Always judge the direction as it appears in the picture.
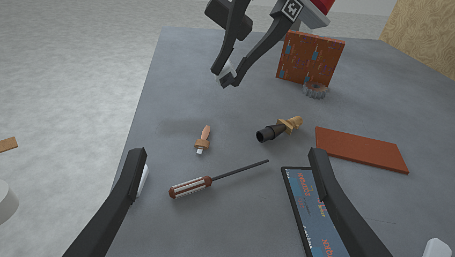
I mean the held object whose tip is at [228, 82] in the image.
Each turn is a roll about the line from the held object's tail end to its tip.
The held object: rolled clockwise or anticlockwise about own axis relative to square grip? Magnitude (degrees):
clockwise, 19°

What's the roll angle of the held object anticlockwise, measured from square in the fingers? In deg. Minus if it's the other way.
-19

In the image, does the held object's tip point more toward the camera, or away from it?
toward
